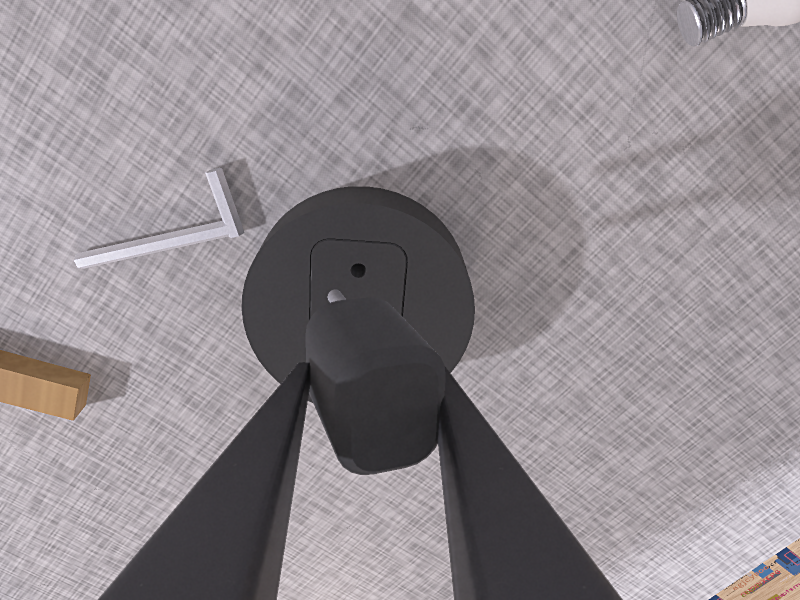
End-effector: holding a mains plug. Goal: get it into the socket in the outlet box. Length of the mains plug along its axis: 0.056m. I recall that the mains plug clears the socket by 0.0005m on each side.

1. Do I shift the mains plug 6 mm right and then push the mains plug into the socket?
Not yet. Swing the mains plug's back end 18° left and 7° away from the camera, pivoting on its tip. Twist it 2° clockwise, as seen from its back end. Then make that move, and guide it straight in.
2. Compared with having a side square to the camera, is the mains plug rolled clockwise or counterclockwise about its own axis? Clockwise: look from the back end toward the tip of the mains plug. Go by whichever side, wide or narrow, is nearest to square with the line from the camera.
Clockwise
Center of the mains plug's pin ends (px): [334, 325]
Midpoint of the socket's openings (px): [357, 296]
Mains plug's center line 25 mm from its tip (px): [357, 359]
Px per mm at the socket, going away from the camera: 2.7
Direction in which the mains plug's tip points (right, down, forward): [-0.34, -0.33, 0.88]
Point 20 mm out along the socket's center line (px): [354, 323]
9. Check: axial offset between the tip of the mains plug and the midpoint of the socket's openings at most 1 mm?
No
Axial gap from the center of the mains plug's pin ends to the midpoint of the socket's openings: 23 mm
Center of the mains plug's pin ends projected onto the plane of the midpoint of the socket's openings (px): [340, 293]
